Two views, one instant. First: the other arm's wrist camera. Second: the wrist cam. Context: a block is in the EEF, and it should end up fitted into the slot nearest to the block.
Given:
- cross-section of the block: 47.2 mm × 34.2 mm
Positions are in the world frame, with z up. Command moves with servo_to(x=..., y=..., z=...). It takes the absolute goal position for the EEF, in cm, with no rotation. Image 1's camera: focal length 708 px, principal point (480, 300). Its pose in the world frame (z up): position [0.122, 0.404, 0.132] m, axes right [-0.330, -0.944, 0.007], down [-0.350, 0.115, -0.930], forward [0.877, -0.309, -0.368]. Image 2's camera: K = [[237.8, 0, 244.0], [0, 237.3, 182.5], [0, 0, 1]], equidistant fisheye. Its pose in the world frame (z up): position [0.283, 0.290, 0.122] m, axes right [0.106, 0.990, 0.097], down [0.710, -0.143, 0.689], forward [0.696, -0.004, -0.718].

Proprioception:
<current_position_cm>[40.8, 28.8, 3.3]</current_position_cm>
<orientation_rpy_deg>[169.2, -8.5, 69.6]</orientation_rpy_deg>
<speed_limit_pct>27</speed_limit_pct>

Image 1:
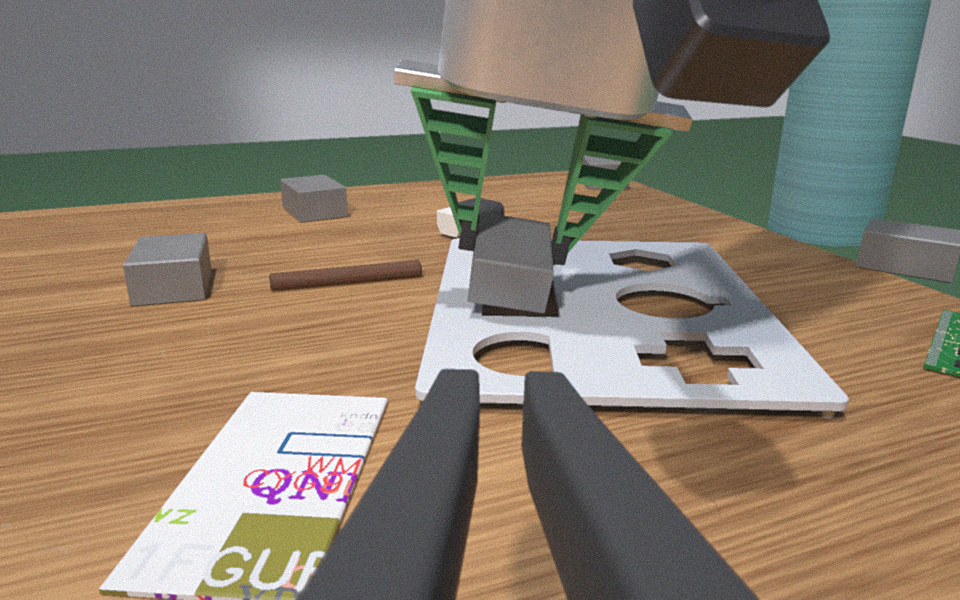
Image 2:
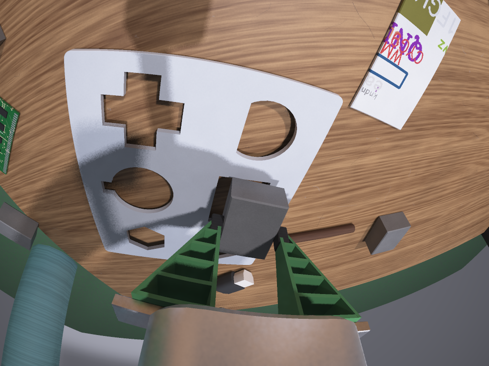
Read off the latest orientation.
[169.2, -8.5, 69.6]
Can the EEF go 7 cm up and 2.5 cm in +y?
servo_to(x=40.8, y=31.3, z=10.3)
